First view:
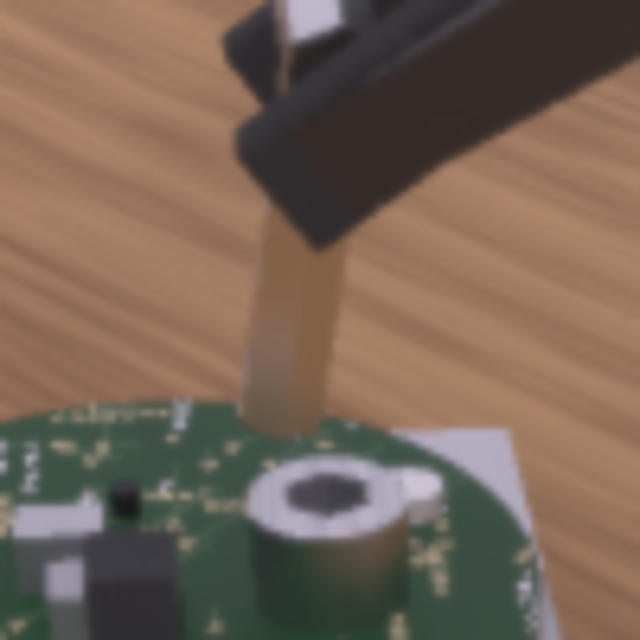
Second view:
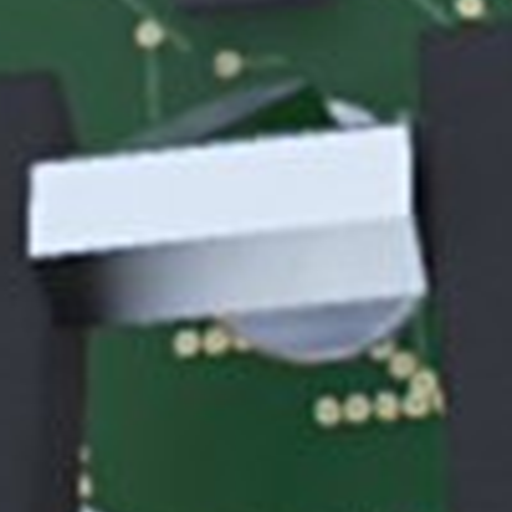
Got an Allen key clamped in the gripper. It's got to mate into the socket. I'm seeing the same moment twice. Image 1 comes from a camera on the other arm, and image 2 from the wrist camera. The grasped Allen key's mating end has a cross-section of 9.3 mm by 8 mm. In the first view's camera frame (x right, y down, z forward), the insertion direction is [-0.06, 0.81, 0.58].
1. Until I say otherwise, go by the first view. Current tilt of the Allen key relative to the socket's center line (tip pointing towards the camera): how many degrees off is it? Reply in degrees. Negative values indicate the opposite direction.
-5

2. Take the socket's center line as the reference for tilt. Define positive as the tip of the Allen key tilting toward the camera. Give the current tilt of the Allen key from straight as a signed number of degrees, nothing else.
-5

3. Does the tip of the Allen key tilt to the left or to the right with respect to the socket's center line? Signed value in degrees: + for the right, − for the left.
-10

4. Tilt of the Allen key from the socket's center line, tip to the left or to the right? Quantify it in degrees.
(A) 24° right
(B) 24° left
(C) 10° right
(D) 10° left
D

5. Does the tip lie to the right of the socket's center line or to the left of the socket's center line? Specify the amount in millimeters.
left, 5 mm

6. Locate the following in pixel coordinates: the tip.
(278, 420)

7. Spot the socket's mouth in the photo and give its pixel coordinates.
(327, 494)

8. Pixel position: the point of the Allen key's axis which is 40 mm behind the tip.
(330, 51)

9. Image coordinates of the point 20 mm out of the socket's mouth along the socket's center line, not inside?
(318, 319)

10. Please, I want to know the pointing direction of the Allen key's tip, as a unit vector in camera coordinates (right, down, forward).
[-0.24, 0.75, 0.61]

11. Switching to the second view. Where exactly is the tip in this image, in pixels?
(283, 148)

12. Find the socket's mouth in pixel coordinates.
(307, 228)

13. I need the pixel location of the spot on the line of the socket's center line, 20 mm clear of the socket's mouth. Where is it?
(278, 212)

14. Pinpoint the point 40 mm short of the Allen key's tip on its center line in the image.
(144, 232)

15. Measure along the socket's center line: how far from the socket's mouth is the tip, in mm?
9 mm

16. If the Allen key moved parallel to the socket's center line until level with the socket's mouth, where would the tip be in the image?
(296, 158)

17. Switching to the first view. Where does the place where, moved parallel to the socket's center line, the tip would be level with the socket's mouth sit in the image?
(283, 498)
